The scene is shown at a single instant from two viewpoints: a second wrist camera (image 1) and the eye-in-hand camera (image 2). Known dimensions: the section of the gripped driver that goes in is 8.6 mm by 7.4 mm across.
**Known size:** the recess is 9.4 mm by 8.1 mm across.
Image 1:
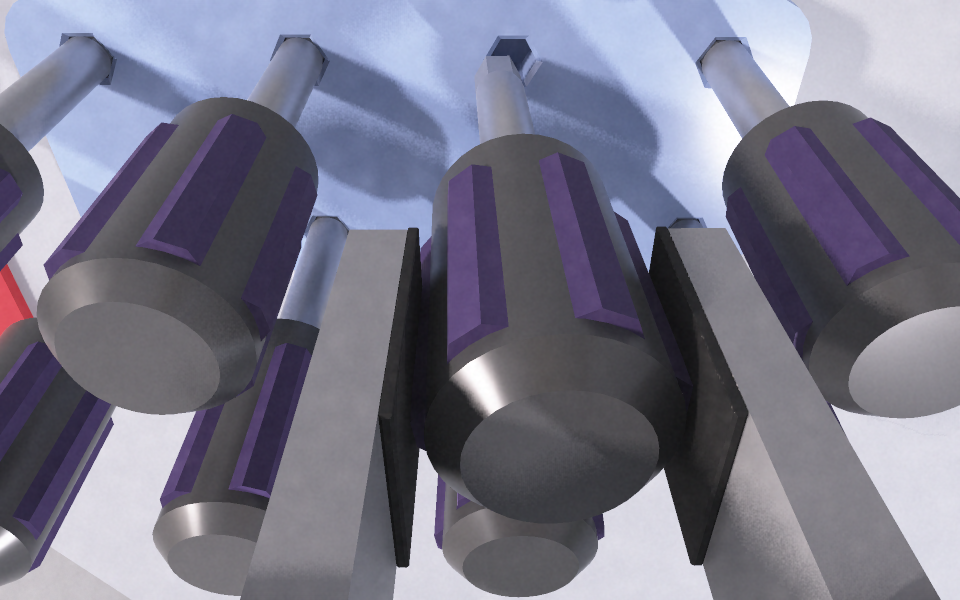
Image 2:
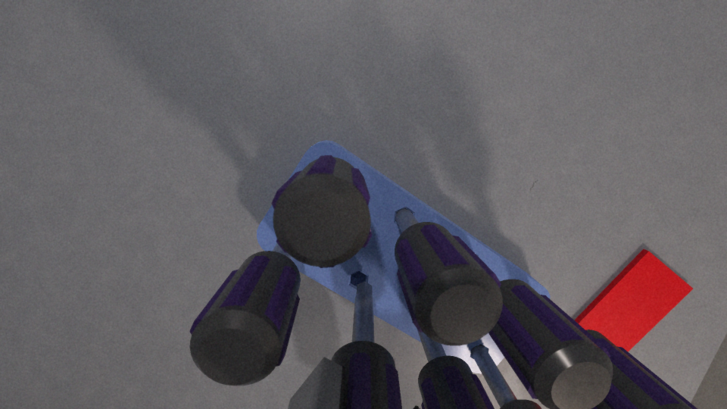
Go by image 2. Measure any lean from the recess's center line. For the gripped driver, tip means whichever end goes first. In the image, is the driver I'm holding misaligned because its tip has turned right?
Yes
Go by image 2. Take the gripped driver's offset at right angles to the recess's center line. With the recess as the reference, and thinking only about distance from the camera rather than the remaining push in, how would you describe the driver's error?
Further from the camera than the target
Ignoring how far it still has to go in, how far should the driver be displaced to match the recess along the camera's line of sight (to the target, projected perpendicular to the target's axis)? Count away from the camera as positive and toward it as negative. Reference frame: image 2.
-1.7 mm
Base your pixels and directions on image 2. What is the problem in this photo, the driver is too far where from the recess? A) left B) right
B
